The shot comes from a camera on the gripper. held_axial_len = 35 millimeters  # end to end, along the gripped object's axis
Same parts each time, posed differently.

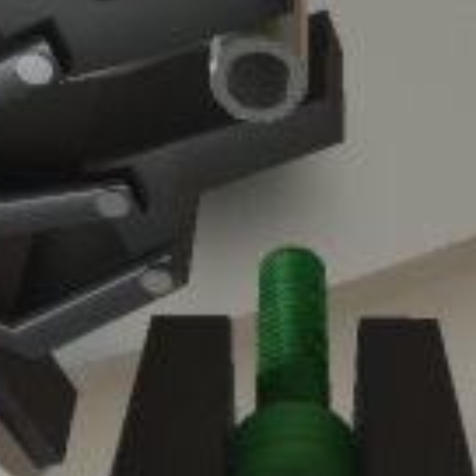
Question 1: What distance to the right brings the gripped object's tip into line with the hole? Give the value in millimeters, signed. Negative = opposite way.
-4.6

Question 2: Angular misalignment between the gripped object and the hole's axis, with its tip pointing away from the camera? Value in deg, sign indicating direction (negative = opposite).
+1
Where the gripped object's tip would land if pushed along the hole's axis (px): [293, 134]
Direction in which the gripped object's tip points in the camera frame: [-0.02, -0.68, 0.73]

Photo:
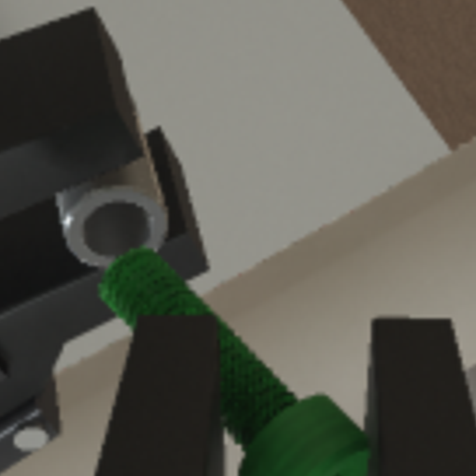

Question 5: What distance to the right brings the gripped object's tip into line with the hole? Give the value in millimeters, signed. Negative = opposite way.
0.0

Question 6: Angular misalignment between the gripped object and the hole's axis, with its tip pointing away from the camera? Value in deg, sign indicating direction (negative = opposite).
-12
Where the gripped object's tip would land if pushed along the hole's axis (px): [110, 200]
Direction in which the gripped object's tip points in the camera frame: [-0.65, -0.64, 0.40]

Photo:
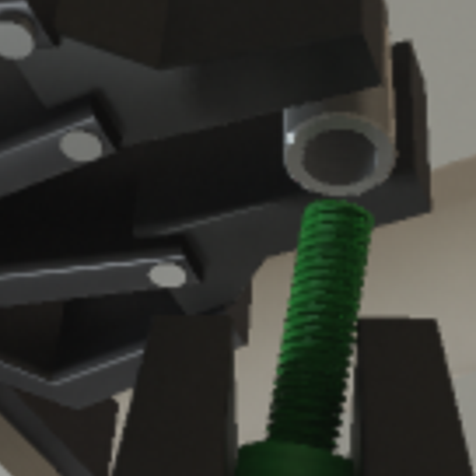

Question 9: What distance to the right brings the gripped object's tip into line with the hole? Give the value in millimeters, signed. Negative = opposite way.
+0.2

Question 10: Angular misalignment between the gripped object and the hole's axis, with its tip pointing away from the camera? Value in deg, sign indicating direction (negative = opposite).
-20
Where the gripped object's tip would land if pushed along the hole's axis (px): [338, 172]
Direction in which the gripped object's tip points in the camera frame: [0.15, -0.94, 0.30]

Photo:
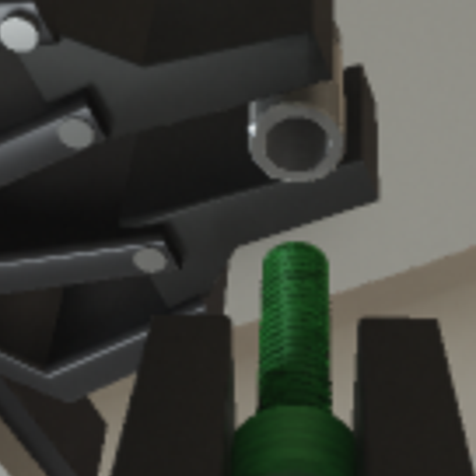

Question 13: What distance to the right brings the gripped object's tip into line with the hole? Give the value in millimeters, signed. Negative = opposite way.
0.0

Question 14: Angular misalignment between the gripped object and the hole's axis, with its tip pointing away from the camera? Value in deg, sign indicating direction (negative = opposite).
0
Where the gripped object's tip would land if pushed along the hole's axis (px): [296, 145]
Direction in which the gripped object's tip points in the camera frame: [-0.01, -0.71, 0.70]

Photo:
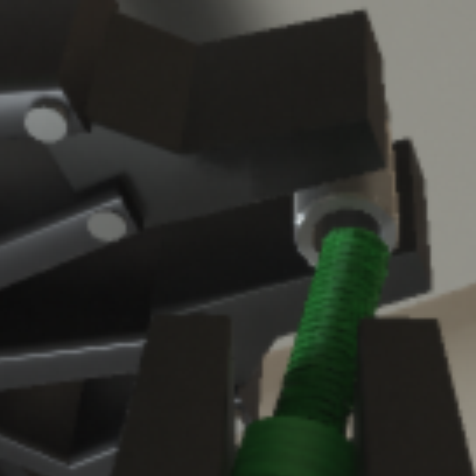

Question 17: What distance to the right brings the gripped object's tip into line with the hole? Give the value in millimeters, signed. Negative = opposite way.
-1.1

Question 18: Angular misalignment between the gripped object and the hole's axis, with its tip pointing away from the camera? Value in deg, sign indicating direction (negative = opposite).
-8
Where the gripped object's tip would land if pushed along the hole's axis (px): [355, 215]
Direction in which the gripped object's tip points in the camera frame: [0.22, -0.79, 0.57]

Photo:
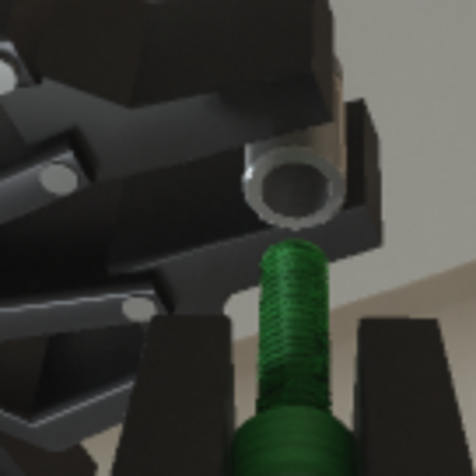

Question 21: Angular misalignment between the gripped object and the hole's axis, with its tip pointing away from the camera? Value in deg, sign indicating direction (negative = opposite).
0
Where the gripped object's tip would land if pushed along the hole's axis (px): [295, 201]
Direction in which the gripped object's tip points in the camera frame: [-0.01, -0.72, 0.70]

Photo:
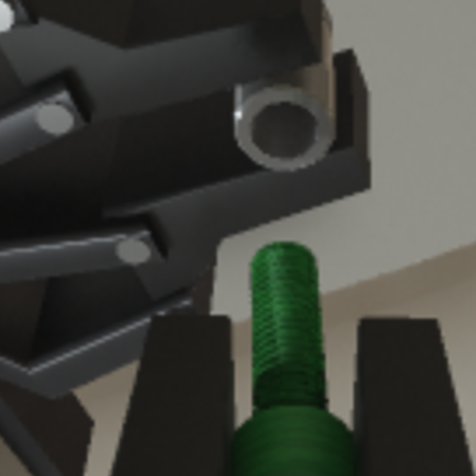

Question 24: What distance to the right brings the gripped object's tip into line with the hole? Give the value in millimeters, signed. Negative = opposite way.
-0.3

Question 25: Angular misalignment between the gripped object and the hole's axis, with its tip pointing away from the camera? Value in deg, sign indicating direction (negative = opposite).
0
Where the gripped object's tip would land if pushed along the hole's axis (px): [286, 160]
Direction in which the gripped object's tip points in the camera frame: [-0.05, -0.71, 0.70]
